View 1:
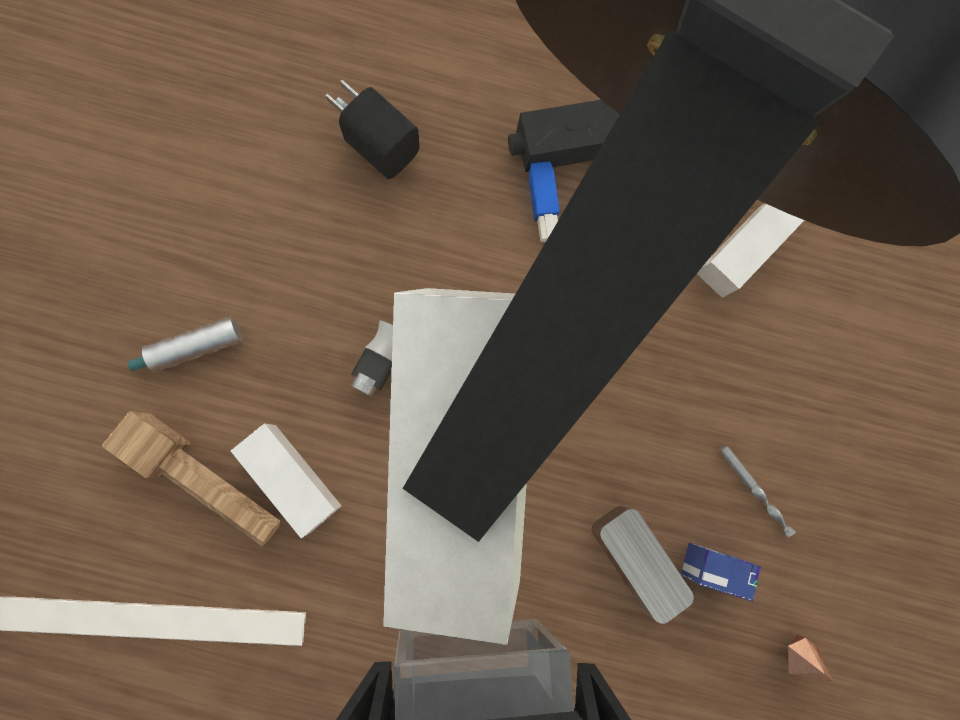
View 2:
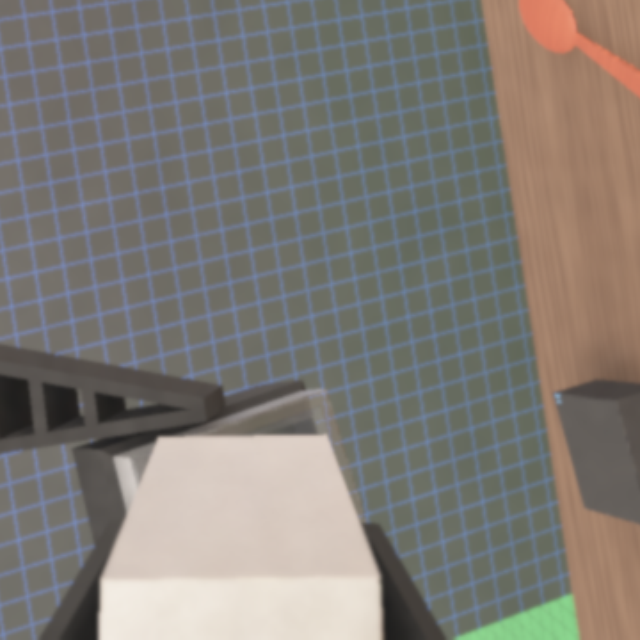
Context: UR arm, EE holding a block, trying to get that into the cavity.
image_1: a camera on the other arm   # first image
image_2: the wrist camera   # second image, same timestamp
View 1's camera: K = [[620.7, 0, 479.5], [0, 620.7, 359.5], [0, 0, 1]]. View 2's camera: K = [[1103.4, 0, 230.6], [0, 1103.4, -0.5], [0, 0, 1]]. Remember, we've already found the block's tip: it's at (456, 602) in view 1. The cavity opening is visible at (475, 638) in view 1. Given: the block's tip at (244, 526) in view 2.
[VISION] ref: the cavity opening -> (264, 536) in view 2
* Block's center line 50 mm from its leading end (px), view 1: (469, 360)
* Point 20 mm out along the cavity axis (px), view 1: (469, 539)
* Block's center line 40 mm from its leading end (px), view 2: (243, 632)
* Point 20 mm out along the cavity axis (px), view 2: (319, 548)
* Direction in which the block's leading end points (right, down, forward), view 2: [0.01, 0.20, 0.98]
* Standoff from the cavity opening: 8.0 mm
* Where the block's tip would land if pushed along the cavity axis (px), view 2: (225, 522)
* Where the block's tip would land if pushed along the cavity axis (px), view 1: (458, 645)
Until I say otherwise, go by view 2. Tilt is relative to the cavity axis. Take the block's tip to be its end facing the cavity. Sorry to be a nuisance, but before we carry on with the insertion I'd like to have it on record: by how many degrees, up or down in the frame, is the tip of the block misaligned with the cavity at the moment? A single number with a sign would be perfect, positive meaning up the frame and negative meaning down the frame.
+14°
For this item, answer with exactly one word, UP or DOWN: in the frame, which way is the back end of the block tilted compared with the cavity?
DOWN
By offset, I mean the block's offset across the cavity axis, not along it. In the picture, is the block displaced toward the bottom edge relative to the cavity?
No
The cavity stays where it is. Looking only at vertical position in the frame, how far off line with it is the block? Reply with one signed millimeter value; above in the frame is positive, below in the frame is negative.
+0.7 mm
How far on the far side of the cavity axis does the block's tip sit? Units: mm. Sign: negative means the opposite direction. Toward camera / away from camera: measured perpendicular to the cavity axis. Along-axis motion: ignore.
-6.4
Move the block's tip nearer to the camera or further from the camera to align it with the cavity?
Further
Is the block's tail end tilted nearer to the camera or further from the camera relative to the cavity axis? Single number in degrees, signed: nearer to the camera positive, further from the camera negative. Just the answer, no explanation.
+18
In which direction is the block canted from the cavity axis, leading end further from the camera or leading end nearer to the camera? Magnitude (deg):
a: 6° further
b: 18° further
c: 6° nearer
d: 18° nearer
b
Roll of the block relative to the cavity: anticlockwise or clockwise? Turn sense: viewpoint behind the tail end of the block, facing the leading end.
Clockwise
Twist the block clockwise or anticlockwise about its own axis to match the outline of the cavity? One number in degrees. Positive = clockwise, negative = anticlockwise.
-15
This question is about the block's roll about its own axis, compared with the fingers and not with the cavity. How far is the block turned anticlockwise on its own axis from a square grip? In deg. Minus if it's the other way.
+1
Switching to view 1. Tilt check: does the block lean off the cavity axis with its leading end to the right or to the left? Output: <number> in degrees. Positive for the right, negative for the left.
-5
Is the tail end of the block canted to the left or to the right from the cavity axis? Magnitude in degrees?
Right, 5°
